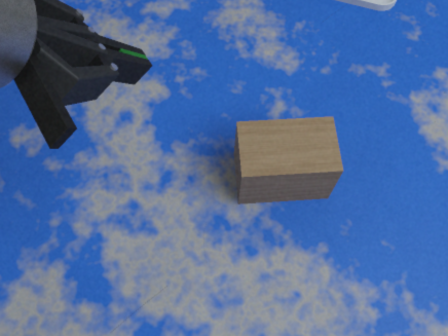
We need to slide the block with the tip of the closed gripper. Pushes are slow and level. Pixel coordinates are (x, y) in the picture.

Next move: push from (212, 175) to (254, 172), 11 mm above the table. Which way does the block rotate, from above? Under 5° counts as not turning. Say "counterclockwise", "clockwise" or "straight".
straight
